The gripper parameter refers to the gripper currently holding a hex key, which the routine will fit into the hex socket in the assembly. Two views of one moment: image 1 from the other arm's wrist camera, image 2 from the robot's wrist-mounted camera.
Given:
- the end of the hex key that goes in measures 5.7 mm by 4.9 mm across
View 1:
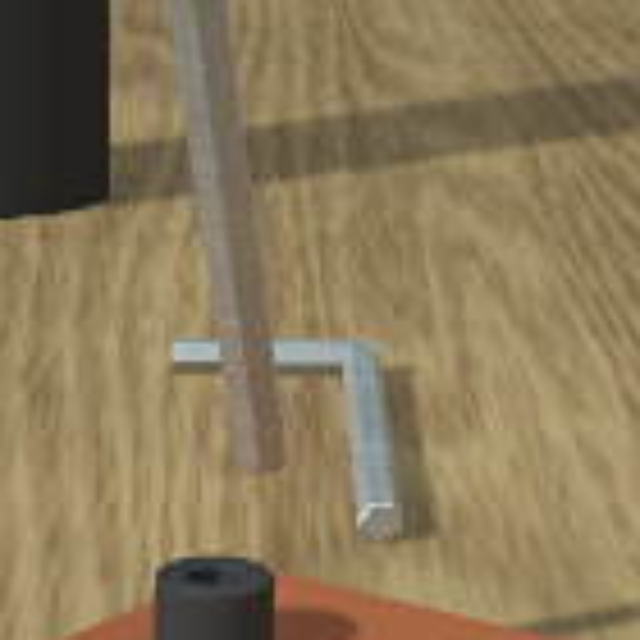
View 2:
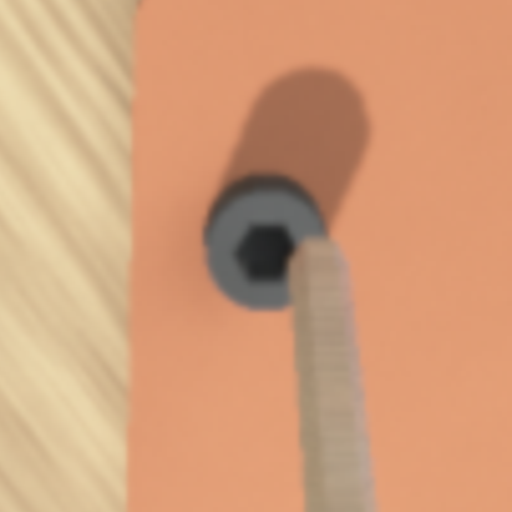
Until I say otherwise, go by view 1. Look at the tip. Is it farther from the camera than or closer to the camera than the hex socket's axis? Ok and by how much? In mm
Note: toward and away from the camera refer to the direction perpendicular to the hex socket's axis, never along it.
0.7 mm closer
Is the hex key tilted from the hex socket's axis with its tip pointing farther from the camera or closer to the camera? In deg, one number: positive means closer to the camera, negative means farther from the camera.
-12
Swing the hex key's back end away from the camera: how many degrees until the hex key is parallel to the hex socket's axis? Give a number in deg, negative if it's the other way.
12
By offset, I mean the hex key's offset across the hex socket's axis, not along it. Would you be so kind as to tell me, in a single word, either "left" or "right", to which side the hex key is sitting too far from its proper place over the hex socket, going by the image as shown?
right
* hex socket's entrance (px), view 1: [215, 573]
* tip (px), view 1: [262, 464]
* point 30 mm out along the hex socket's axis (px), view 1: [222, 278]
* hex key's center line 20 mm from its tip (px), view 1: [236, 278]
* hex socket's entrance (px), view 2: [267, 251]
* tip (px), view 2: [318, 260]
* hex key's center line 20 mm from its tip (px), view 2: [328, 376]
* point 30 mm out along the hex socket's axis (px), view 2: [284, 335]
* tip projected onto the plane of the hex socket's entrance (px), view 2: [309, 232]
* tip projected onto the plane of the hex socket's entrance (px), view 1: [258, 576]
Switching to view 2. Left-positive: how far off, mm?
-4.2 mm
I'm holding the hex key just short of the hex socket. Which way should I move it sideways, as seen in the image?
Left.
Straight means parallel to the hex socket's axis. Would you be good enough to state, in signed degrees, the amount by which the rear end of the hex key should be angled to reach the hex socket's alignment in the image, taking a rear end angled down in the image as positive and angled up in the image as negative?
-15°
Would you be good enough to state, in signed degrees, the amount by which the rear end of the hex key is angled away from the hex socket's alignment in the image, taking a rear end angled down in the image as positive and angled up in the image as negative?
+15°
